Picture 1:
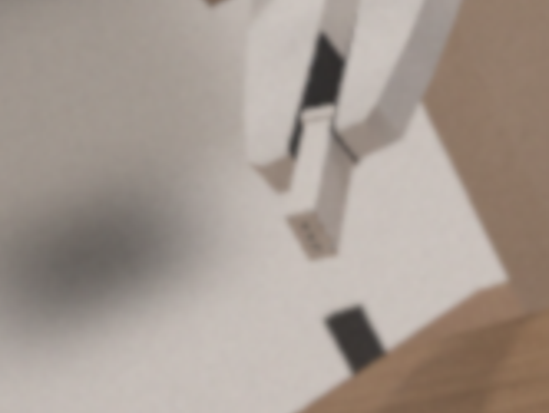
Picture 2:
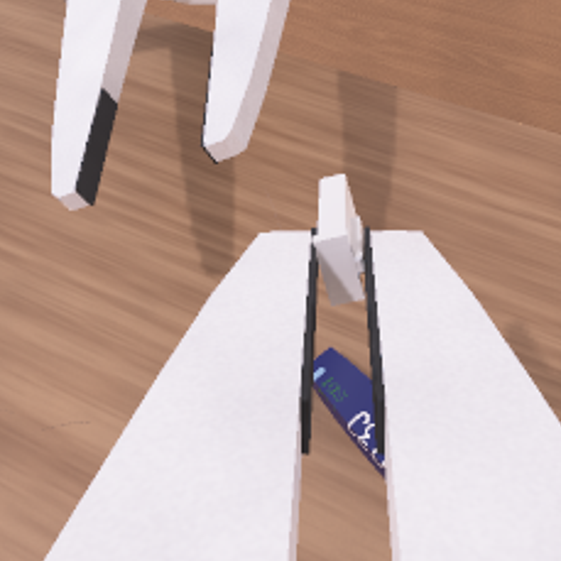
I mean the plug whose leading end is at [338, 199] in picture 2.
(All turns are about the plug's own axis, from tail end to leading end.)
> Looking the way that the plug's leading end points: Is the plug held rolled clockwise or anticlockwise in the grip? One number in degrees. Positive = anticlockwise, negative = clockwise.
13.7

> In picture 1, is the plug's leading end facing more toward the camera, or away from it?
toward

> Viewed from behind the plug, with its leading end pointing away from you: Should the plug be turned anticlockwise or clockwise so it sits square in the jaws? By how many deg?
13.7 deg clockwise

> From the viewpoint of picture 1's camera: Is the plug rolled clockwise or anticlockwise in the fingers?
clockwise
